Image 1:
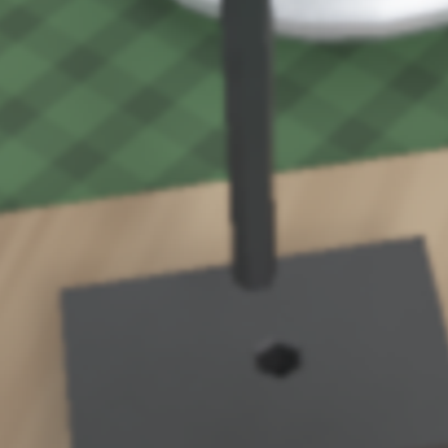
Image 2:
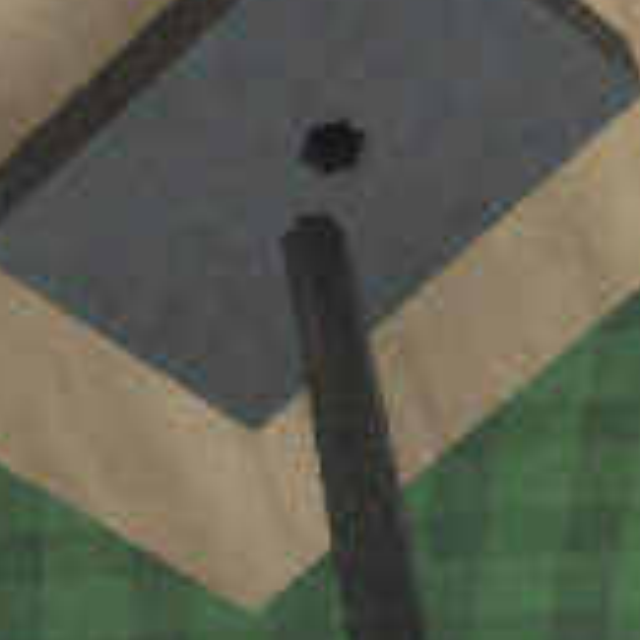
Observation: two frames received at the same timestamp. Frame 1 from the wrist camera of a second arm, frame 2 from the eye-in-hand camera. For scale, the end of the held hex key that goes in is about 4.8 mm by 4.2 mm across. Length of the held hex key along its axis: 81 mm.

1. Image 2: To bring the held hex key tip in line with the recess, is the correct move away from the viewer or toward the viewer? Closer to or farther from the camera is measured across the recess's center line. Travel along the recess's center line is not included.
away
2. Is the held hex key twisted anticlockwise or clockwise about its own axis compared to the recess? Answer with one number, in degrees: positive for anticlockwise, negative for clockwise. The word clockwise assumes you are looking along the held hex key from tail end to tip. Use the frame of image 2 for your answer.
-22
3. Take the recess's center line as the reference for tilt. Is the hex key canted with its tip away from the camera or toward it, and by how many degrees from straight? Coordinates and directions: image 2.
Tip away from the camera, 9°
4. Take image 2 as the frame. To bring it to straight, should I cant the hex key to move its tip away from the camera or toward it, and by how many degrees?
Tip toward the camera, 9°
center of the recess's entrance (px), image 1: [278, 357]
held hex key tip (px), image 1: [254, 278]
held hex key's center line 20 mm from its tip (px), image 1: [250, 129]
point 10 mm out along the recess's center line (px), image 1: [271, 303]
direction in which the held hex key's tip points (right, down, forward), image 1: [-0.04, 0.63, 0.78]
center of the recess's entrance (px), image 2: [333, 151]
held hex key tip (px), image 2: [315, 238]
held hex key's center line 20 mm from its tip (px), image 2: [343, 387]
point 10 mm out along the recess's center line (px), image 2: [350, 231]
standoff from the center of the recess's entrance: 12 mm
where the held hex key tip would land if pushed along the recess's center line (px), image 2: [297, 145]
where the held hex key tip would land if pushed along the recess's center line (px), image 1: [264, 341]
